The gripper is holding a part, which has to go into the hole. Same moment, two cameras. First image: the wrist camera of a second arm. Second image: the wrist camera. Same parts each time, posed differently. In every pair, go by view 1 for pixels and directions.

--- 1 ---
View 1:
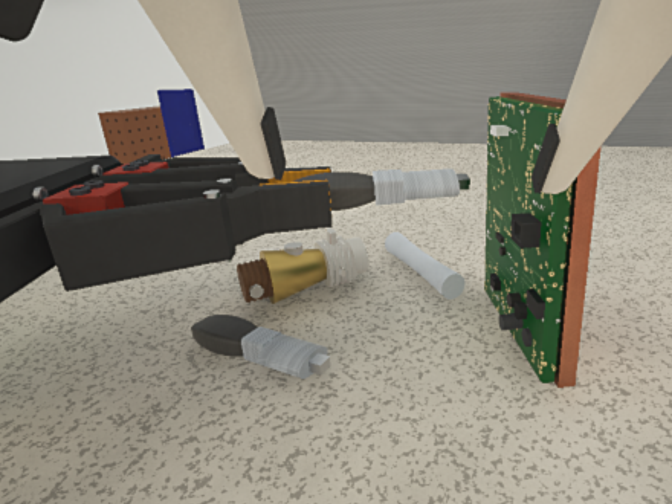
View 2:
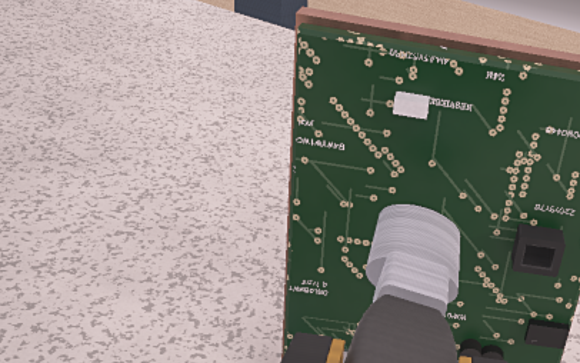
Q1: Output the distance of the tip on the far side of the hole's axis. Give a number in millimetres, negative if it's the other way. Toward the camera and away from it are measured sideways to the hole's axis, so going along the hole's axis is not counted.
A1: 23.7

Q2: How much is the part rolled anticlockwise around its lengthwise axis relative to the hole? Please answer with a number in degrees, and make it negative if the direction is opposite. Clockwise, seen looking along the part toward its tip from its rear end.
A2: -11

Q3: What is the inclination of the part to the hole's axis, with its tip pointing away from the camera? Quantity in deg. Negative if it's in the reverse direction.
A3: 0
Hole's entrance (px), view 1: (516, 231)
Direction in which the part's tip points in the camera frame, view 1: [0.99, -0.09, 0.14]

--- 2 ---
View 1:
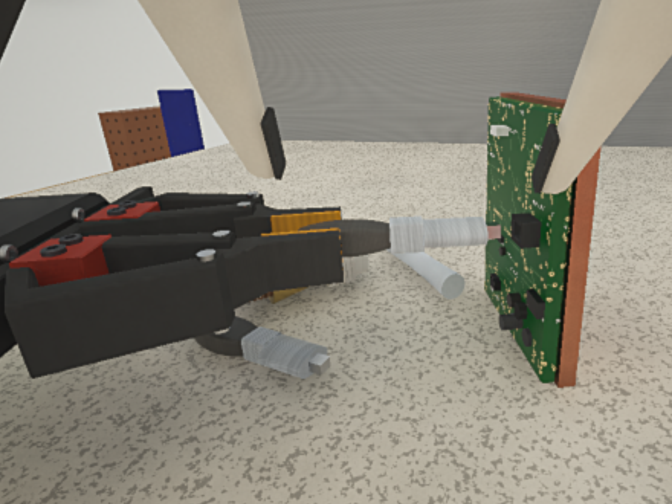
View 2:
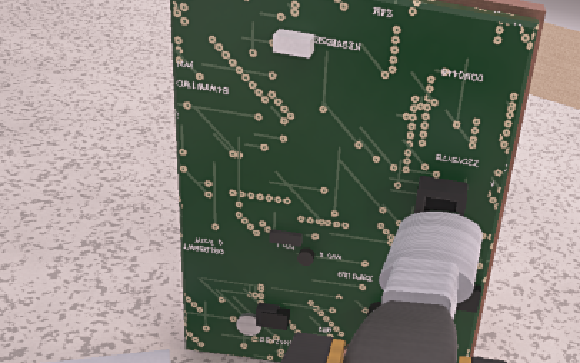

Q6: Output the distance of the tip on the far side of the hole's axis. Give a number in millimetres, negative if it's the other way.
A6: -1.5

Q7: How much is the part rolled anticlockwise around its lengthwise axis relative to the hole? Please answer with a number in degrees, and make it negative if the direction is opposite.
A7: 6

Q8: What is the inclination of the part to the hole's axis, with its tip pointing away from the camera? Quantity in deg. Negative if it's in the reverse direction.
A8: -5
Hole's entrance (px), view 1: (516, 231)
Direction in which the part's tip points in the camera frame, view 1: [1.00, -0.05, 0.05]

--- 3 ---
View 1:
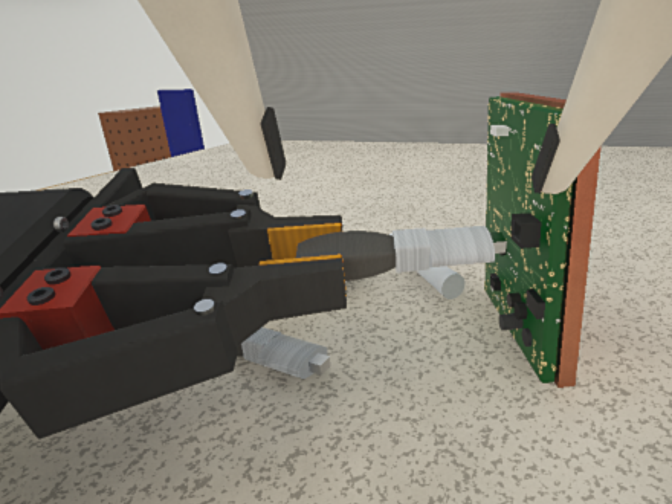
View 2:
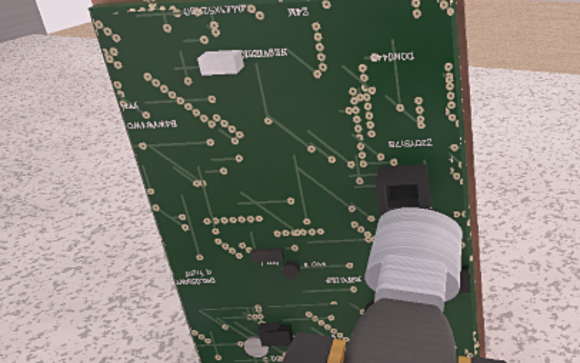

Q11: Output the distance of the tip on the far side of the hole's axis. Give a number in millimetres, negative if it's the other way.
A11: -3.6

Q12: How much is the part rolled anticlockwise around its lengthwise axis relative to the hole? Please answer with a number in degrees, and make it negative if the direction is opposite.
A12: -13

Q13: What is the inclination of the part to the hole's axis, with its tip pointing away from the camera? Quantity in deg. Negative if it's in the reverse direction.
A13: 0
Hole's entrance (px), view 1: (516, 231)
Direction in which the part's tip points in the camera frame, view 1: [0.99, -0.08, 0.13]
